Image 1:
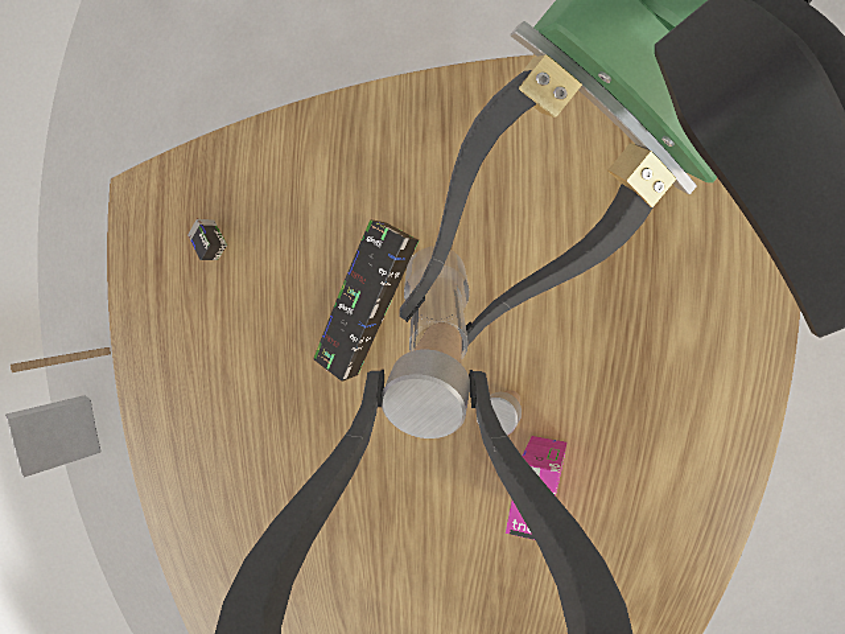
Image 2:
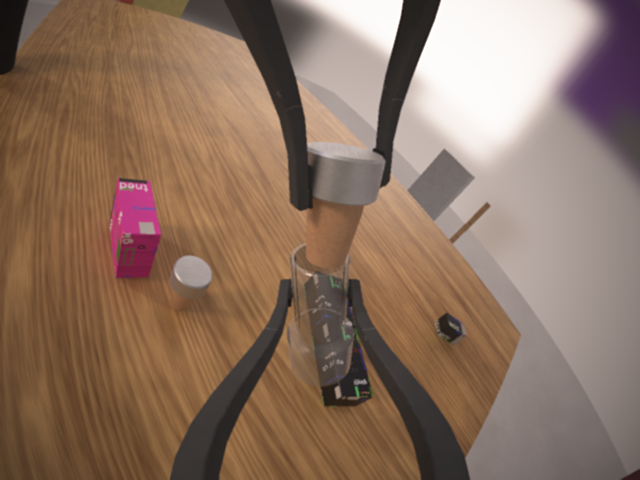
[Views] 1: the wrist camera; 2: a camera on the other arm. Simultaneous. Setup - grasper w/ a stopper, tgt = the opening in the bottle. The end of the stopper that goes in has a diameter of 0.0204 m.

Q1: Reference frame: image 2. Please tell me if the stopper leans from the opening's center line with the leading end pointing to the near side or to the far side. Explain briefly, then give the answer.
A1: Leading end at (325, 257)
30 mm back along its center line: (338, 184)
If it were straight, that would be at (326, 186)
The difference has a component of 3.5 px to the far side
At about 1.1 px/mm, that's 3.5 / 1.1 = 3.2 mm
Its back end leans asin(3.2 / 30) = 6° that way, so its leading end points to the near side
So: Near side
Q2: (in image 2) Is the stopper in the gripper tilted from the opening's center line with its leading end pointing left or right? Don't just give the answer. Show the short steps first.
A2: Leading end at (325, 257)
30 mm back along its center line: (338, 184)
If it were straight, that would be at (326, 186)
The difference has a component of 13.1 px right
At about 2.88 px/mm, that's 13.1 / 2.88 = 4.5 mm
Its back end leans asin(4.5 / 30) = 9° that way, so its leading end points left
So: Left
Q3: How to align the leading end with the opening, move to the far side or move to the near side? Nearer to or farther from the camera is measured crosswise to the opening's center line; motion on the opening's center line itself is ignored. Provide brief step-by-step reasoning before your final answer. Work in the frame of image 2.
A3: Image 2: leading end at (325, 257), opening at (319, 256)
Image 1: leading end at (442, 339), opening at (438, 346)
Let g be the gap along the axis, d the offset away from image 2's camera, and s the offset to the right in image 2
s ≈ 2.3 mm
In image 2 it looks -0.5 mm out along the axis: 0.81 g + 0.58 d - 0.01 s = -0.5
In image 1 it looks 1.8 mm across the axis (right is positive): -0.61 d - 0.79 s = 1.8
Solving: g = 3.7 mm, d = -5.9 mm
So: Far side
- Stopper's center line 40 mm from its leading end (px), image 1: (423, 405)
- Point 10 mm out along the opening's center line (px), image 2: (319, 236)
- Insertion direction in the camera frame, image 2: [0.00, 0.84, 0.54]
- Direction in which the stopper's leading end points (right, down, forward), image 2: [-0.15, 0.89, 0.44]
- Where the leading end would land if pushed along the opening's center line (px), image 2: (325, 265)
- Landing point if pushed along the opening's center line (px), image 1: (442, 334)
